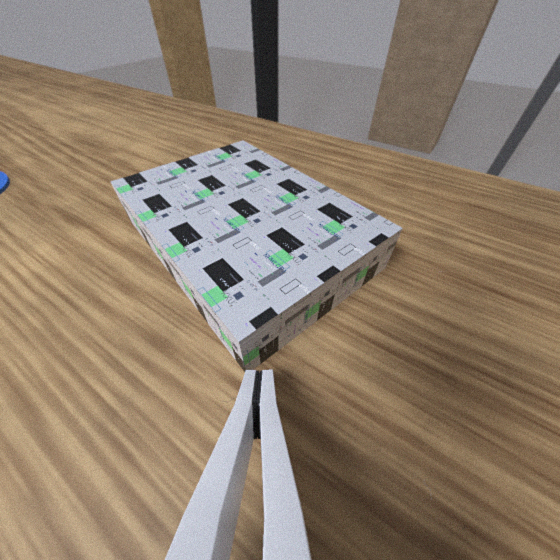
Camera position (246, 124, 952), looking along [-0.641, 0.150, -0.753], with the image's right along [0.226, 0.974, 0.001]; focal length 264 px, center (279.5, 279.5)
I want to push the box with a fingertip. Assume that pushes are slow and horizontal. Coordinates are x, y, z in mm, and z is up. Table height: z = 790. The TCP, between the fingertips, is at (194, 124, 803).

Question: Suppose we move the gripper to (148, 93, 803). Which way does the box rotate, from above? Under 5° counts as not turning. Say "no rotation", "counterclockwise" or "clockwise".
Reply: clockwise
